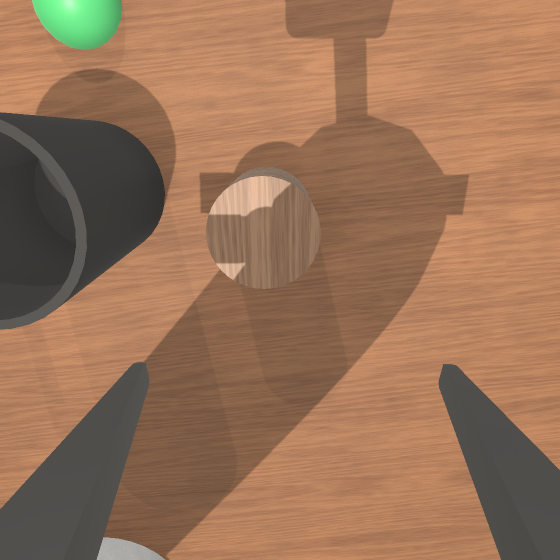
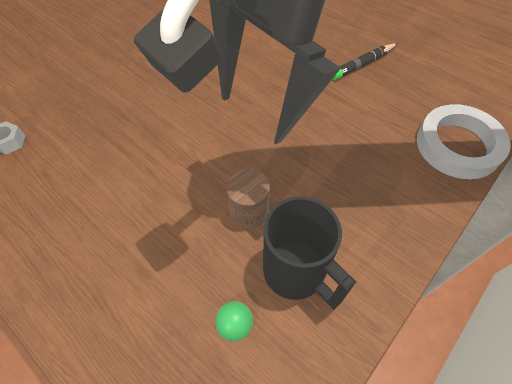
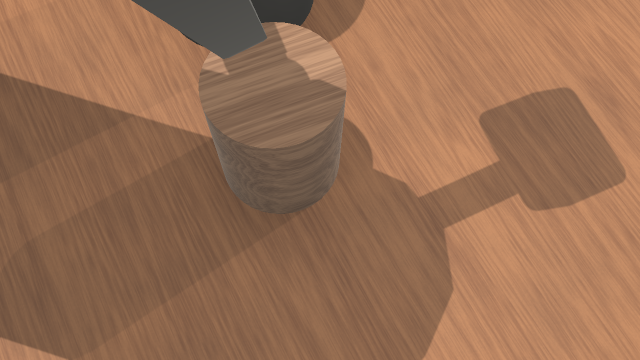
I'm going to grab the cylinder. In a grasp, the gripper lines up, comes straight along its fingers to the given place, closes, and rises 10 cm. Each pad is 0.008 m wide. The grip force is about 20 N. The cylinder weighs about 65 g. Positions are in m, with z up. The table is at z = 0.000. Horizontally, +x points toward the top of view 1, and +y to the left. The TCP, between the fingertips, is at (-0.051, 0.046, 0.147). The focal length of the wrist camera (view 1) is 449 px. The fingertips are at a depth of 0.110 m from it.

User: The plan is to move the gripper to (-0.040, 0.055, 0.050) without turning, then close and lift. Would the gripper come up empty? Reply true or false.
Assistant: false

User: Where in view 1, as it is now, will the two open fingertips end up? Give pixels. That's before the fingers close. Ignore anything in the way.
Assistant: (186, 239) and (347, 240)

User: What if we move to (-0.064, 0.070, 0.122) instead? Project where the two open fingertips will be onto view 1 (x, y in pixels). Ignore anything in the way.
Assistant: (95, 367) and (329, 369)

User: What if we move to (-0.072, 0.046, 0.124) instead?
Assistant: (174, 394) and (407, 396)

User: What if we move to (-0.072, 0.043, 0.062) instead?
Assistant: (213, 317) and (376, 318)

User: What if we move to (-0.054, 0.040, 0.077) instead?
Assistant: (212, 289) and (394, 290)
